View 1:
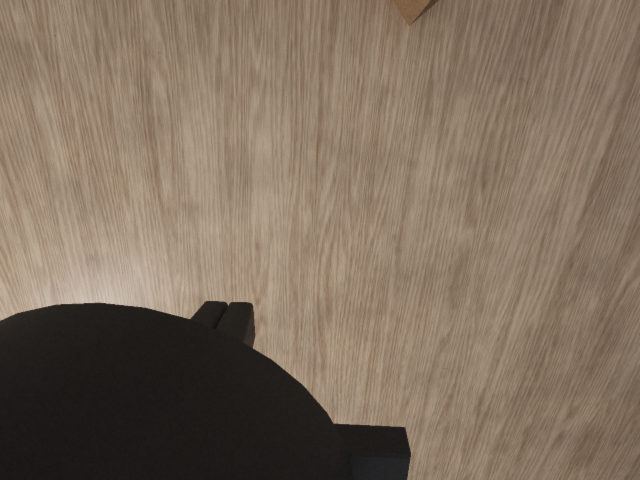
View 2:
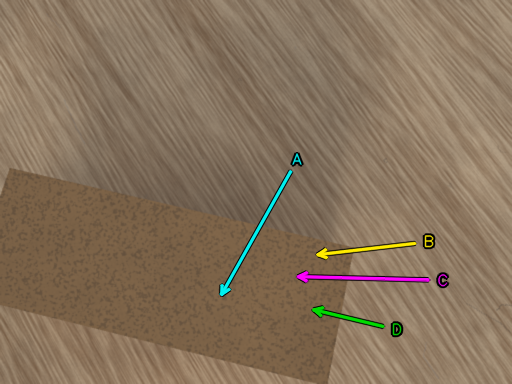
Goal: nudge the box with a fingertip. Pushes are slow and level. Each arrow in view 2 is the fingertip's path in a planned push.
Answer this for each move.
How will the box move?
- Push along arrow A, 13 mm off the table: It slides, and turns clockwise by about 35° (seen from above).
